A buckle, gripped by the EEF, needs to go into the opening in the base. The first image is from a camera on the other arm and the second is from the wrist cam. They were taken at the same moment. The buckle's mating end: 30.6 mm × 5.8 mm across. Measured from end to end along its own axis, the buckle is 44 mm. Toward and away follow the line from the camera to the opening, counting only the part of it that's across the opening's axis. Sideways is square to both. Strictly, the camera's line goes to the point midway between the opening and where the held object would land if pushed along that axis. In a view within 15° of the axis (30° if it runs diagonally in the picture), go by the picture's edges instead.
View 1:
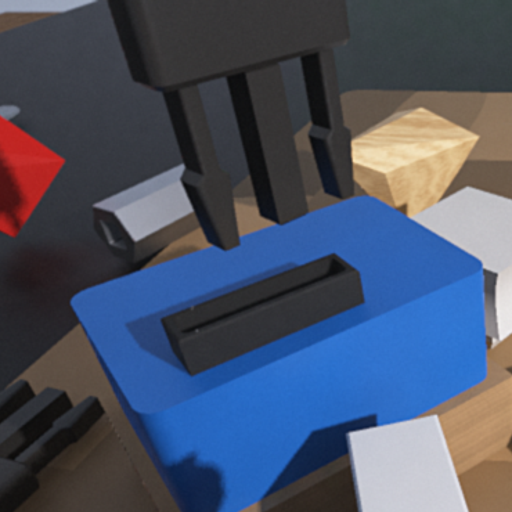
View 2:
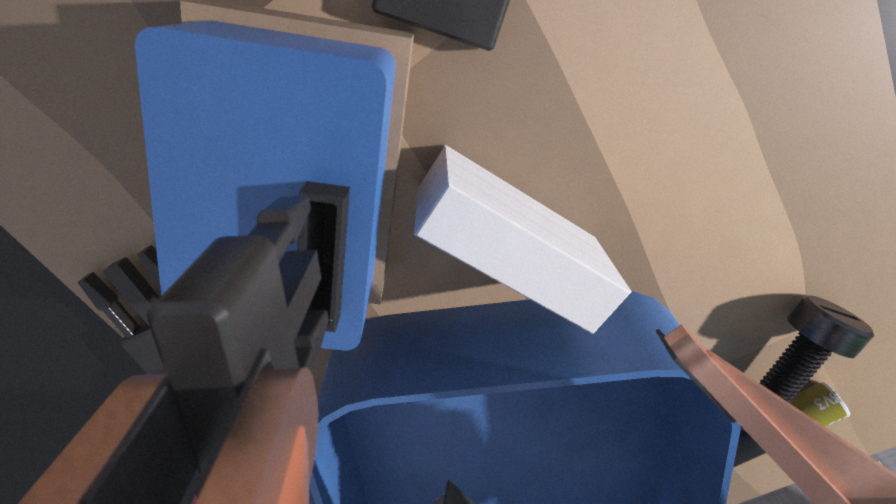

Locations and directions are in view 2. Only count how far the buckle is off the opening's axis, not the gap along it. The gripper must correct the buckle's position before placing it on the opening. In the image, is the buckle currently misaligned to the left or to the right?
To the left

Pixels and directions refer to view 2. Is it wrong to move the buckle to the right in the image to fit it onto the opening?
No

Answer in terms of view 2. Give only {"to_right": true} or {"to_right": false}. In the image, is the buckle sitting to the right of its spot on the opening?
{"to_right": false}

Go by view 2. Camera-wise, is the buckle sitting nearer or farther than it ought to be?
nearer

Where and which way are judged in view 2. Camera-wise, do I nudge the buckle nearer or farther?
farther

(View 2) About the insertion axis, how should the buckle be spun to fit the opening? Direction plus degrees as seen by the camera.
CW 11°

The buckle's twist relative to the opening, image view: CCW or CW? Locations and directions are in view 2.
CCW
